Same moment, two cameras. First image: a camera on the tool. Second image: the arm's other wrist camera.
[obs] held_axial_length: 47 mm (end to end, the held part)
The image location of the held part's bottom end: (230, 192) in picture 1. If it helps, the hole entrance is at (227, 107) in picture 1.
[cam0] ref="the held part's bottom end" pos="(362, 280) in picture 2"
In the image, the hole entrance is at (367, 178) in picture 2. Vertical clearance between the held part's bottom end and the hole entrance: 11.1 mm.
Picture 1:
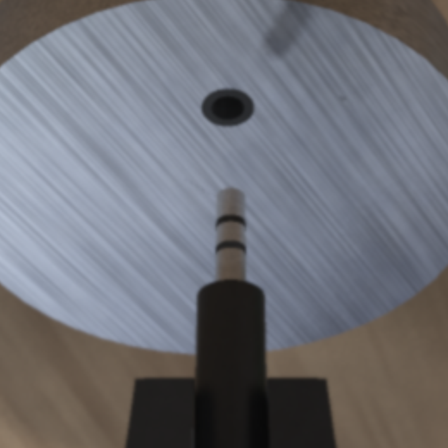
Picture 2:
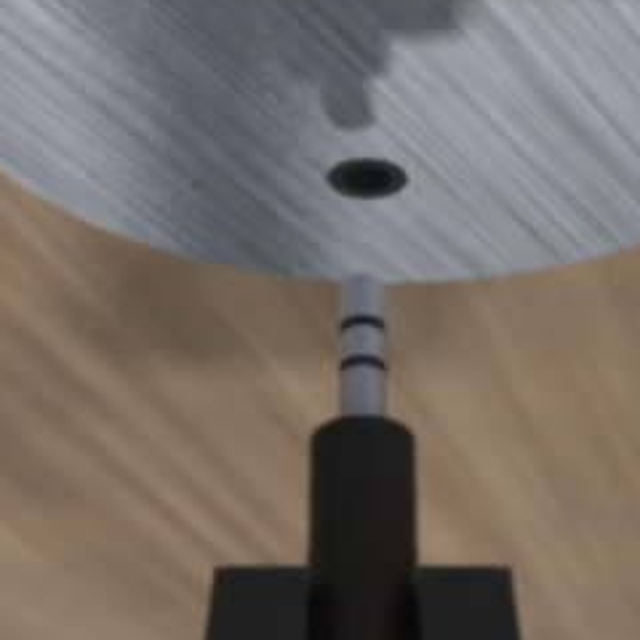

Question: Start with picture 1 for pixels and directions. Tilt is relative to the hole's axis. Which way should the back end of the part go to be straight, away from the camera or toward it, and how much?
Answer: Toward the camera, 7.1 degrees.
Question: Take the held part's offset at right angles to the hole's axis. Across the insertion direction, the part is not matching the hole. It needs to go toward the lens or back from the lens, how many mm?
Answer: Toward the lens, 3 mm.
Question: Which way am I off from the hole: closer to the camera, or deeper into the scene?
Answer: Deeper into the scene.
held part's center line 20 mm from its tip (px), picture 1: (230, 345)
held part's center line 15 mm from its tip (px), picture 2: (362, 454)
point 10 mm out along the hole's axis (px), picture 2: (365, 288)
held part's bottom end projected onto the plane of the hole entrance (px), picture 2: (364, 157)
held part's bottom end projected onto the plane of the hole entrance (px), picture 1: (229, 126)
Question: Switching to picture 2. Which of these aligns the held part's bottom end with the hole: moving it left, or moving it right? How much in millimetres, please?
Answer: 0 mm
